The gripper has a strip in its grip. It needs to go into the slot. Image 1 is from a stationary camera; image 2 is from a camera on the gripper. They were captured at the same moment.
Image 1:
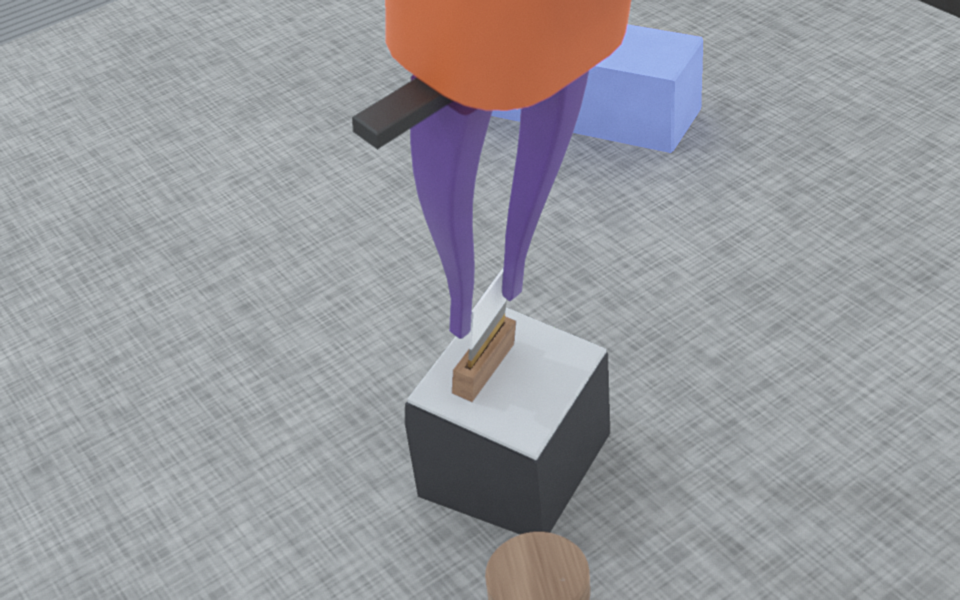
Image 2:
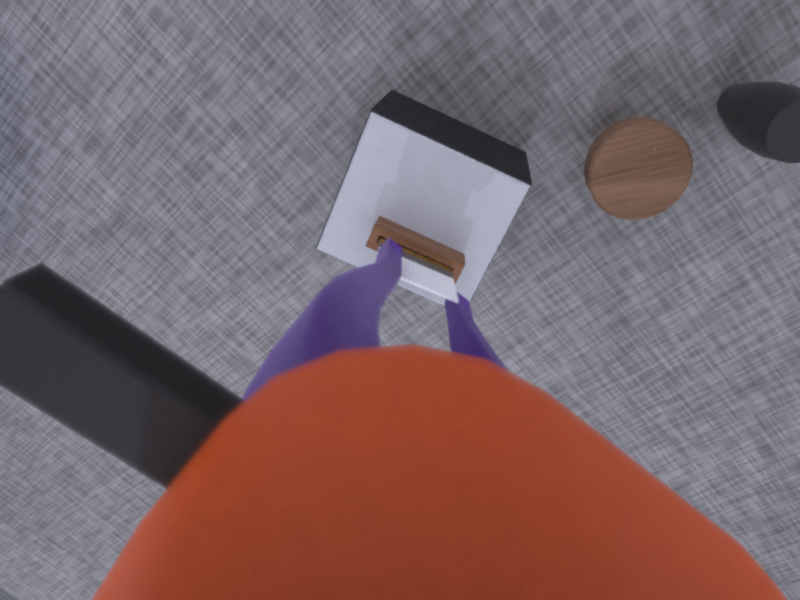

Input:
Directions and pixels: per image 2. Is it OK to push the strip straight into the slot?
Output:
Not yet. Swing the strip's back end 4° left, pivoting on its leading end. Then slide it straight in.
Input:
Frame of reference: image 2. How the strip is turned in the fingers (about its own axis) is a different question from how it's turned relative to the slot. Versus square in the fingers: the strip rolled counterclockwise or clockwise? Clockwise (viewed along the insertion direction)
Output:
counterclockwise
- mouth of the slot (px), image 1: x=485, y=344
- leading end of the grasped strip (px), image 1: x=486, y=342
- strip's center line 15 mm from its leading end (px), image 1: x=488, y=314
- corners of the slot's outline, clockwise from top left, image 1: x=499, y=319, x=505, y=321, x=470, y=369, x=464, y=366
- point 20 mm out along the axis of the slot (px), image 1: x=488, y=303
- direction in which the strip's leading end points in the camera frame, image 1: [-0.04, 0.65, 0.76]
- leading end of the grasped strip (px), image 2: x=415, y=255
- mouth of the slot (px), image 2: x=415, y=255
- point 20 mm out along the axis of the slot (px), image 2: x=410, y=274
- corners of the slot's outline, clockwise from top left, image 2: x=379, y=235, x=453, y=268, x=450, y=275, x=376, y=242
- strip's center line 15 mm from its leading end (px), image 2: x=416, y=269
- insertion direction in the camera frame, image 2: [0.09, -0.34, 0.93]
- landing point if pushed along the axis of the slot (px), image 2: x=415, y=254
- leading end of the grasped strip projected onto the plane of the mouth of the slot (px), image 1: x=486, y=344
